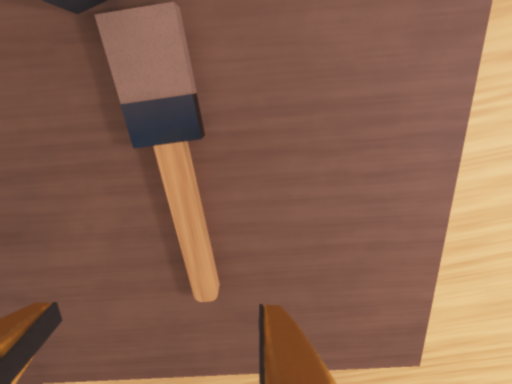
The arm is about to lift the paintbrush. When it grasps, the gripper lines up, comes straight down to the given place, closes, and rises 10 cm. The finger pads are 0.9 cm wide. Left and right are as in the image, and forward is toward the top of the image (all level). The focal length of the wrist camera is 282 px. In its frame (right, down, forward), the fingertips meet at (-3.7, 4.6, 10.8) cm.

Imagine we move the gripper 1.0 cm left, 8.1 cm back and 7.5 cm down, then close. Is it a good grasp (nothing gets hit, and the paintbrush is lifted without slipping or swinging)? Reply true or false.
false
